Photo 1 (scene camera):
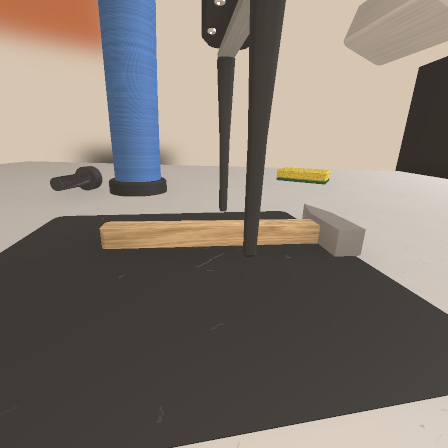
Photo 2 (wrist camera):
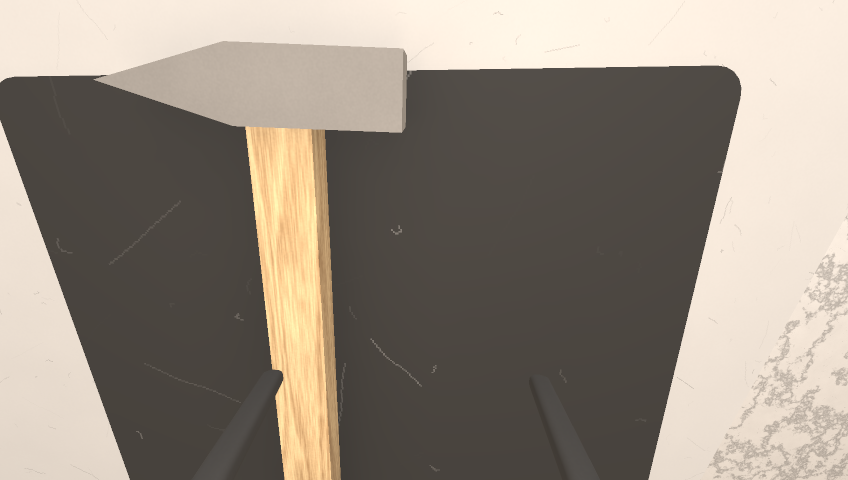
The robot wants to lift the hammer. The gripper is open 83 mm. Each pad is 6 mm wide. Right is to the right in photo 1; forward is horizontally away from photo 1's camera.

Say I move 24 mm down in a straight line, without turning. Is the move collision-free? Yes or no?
No
